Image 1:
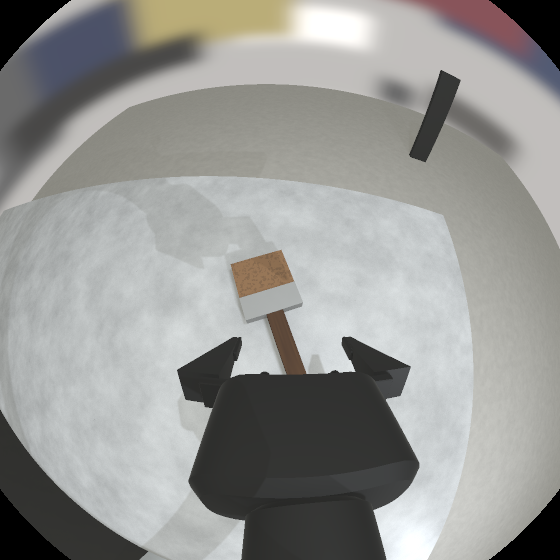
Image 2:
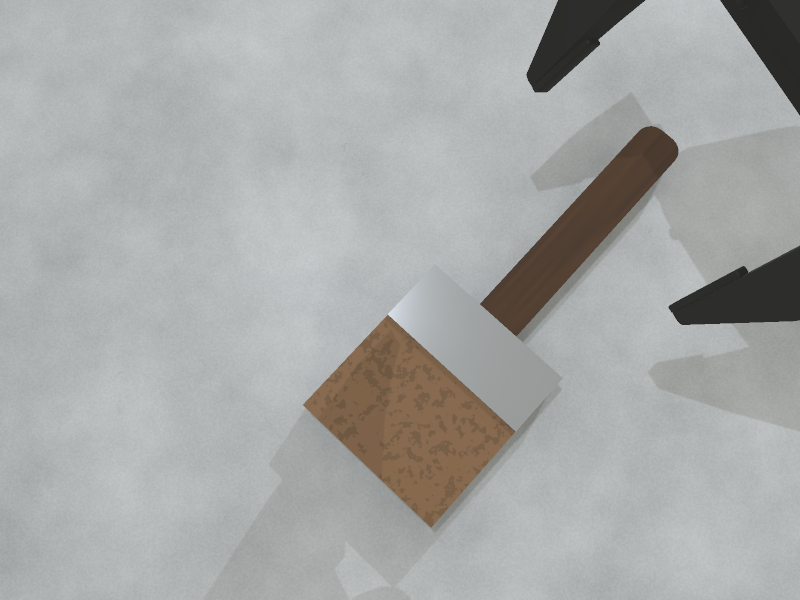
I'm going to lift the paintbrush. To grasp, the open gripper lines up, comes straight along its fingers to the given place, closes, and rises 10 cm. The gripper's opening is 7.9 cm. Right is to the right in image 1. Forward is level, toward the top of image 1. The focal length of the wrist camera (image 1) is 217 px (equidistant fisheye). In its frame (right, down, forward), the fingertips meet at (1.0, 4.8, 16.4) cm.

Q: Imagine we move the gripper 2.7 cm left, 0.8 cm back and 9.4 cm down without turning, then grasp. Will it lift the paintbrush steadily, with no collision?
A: No

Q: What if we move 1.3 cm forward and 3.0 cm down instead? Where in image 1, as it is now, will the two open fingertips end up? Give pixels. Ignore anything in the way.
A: (247, 332) and (332, 332)

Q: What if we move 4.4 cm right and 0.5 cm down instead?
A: (297, 342) and (387, 338)

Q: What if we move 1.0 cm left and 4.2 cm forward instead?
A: (233, 292) and (325, 293)

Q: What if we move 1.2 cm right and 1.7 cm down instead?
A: (258, 345) and (349, 343)
